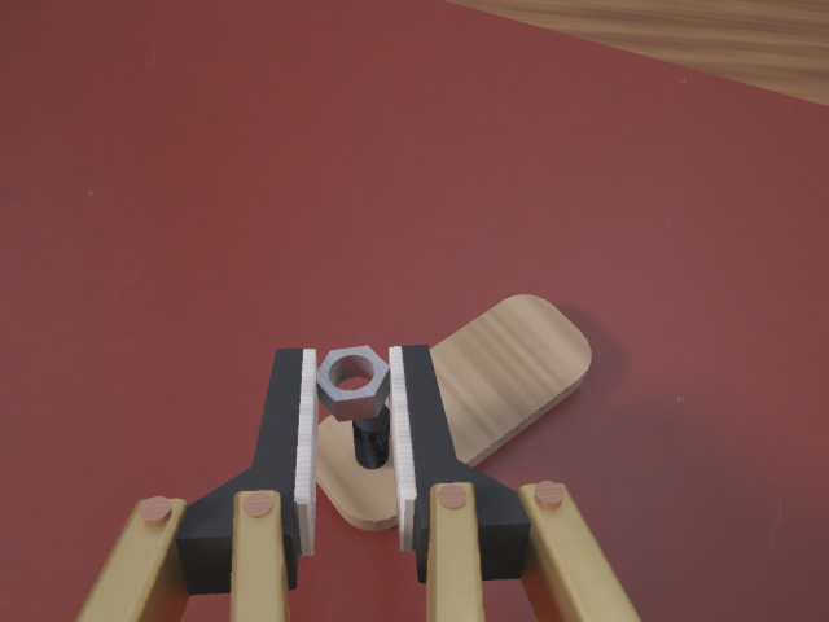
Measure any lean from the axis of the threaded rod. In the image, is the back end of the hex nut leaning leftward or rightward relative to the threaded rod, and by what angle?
Leftward, 4°
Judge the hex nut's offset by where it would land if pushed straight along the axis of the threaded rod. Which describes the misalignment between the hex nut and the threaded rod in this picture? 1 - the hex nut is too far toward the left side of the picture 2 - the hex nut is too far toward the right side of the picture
1
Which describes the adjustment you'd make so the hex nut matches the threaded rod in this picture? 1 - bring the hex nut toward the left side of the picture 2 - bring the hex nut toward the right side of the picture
2
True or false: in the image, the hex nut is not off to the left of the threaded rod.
False
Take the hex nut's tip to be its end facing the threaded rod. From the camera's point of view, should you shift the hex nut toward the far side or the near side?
The near side
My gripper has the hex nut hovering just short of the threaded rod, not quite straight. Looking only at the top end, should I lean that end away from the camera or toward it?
Toward the camera.
